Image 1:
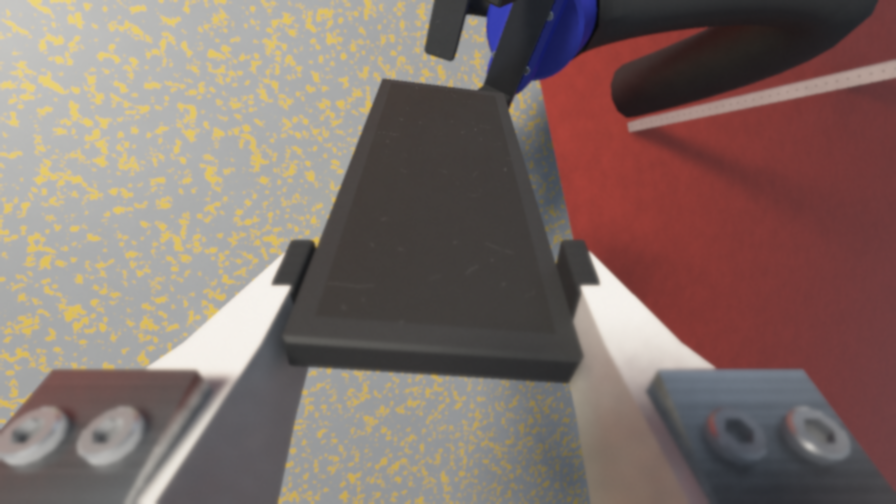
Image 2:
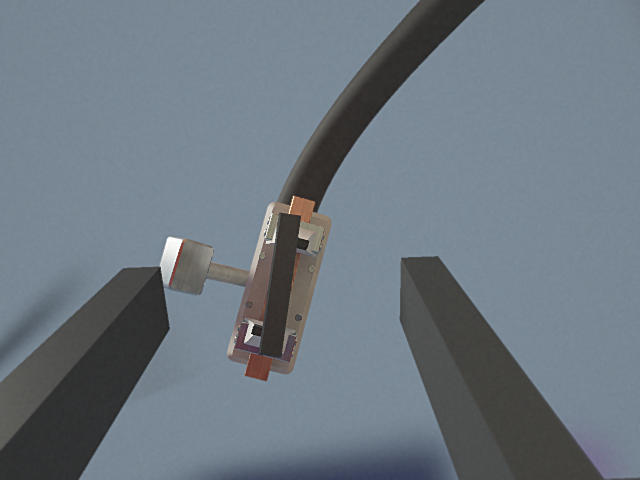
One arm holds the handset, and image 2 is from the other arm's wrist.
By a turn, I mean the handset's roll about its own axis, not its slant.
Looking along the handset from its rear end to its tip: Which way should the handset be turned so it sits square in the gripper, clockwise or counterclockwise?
Counterclockwise
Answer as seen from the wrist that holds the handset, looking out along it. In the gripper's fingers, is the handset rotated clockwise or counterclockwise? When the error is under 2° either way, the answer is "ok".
Clockwise
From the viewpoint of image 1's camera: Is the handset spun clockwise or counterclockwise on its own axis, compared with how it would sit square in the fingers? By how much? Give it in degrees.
Clockwise, 7°
